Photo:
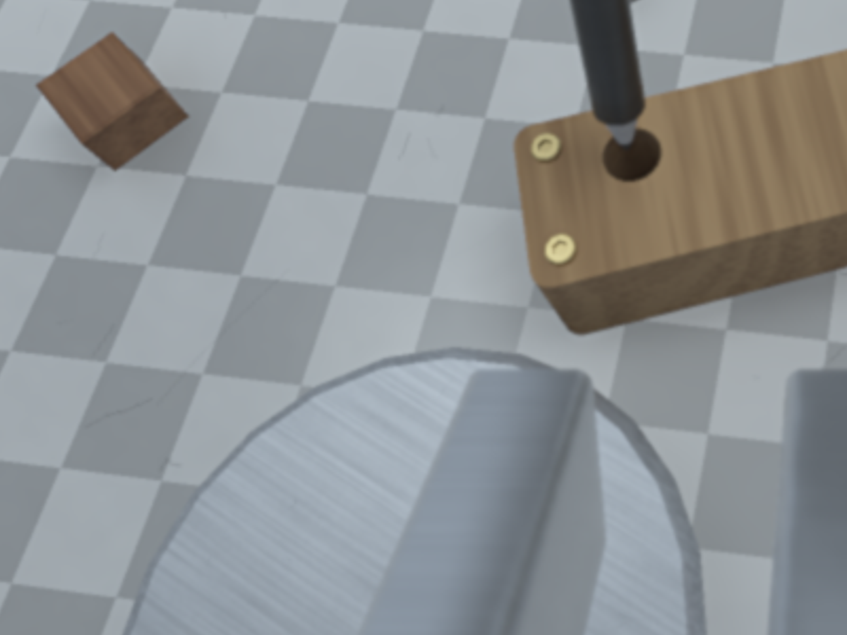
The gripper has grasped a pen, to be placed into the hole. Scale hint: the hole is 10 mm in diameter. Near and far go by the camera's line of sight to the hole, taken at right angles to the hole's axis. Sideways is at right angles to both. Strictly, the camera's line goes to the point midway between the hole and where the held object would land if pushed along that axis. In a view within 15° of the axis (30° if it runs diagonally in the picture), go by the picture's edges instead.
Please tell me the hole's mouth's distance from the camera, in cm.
22.0 cm
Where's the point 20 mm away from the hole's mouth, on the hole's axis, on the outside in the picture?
(609, 99)
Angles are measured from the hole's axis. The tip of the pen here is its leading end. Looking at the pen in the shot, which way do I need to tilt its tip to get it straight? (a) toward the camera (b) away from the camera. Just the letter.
b
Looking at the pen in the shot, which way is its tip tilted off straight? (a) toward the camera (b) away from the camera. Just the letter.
a
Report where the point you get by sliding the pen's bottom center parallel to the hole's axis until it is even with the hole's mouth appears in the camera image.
(629, 155)
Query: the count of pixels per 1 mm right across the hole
6.1
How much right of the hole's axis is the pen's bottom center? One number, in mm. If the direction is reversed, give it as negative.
0
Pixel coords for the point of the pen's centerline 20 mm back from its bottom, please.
(612, 70)
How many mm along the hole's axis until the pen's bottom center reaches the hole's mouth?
3 mm
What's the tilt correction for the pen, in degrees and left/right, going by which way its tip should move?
7.2° right
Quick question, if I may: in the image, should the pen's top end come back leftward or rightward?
It should come back 7.2° leftward.
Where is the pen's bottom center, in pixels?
(626, 148)
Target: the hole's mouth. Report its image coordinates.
(632, 154)
